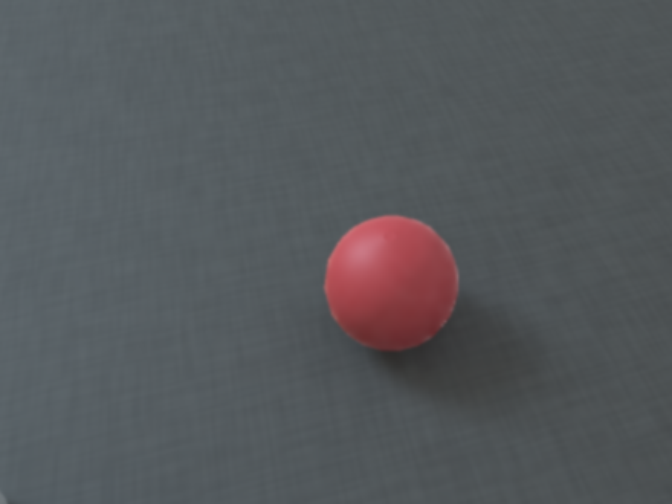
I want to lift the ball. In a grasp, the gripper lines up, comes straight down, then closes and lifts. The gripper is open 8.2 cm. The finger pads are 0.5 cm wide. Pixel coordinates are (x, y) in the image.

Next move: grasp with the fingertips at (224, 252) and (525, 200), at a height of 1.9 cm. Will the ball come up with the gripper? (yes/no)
no
